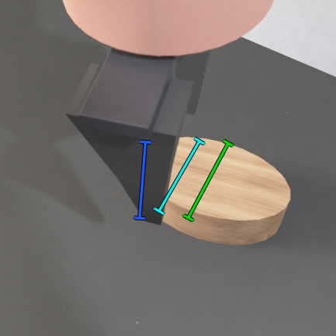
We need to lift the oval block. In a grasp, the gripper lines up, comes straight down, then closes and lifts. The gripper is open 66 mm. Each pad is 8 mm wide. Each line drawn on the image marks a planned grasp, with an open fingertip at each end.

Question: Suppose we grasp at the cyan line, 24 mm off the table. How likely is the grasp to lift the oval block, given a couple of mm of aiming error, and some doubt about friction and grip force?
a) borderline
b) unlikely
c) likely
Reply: c
